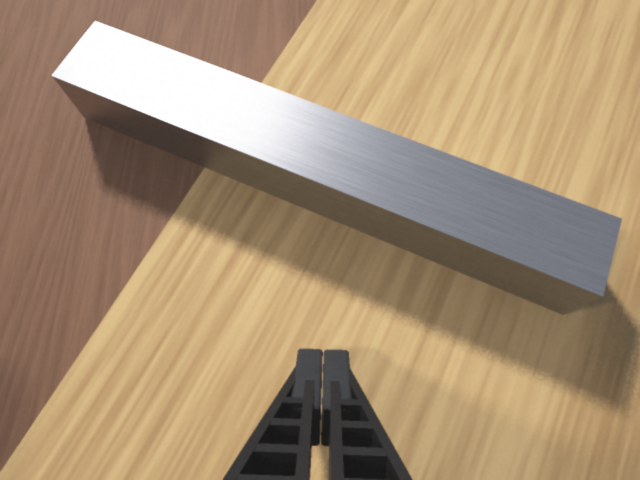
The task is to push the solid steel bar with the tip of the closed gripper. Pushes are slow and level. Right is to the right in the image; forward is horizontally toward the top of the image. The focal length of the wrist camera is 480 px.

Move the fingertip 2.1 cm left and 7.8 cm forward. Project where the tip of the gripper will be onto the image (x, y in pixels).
[258, 121]

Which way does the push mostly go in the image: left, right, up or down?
up

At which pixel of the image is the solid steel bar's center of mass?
[319, 161]

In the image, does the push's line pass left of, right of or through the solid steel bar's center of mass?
Left of it

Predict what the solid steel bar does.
It slides, and turns clockwise by about 15° (seen from above).
